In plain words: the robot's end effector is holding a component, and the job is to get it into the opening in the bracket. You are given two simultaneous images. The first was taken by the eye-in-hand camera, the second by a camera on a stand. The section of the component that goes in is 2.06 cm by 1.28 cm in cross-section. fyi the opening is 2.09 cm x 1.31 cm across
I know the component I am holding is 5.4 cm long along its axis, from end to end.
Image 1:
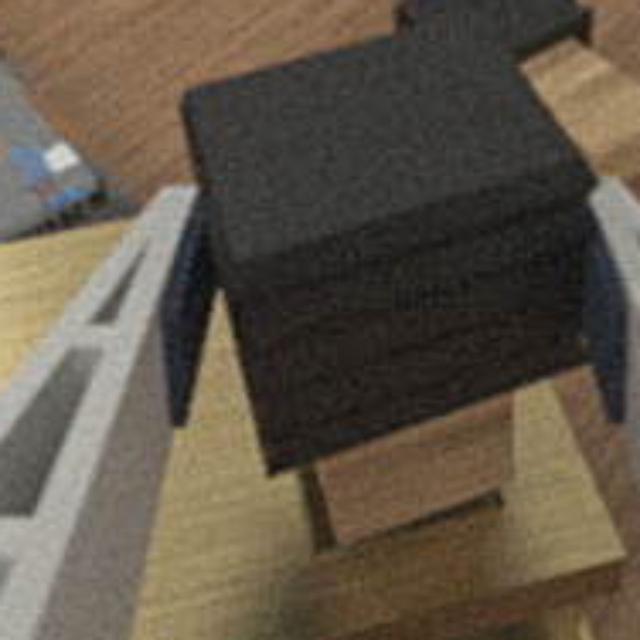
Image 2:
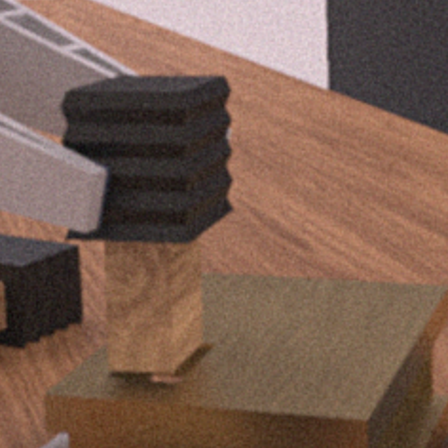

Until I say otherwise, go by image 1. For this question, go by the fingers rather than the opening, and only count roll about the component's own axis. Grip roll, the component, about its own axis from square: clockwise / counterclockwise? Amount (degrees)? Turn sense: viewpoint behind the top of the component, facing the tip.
18.1 deg counterclockwise
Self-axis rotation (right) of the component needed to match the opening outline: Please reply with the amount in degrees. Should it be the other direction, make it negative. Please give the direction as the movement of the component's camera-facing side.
-4.2
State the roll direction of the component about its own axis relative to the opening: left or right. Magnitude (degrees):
4.2 deg right
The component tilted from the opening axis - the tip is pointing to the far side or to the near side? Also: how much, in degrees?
0.7 deg to the far side
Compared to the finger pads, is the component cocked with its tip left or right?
Right
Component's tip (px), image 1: (409, 463)
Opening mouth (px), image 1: (392, 468)
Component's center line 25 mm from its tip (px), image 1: (394, 323)
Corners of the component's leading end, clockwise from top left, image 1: (314, 443), (467, 389), (509, 483), (344, 545)
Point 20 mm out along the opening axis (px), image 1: (388, 358)
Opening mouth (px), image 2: (163, 360)
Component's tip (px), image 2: (156, 356)
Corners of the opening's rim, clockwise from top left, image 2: (111, 376), (152, 340), (212, 345), (175, 381)
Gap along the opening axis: 1.3 mm
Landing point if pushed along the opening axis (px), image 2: (157, 363)
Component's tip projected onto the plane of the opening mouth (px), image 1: (409, 469)
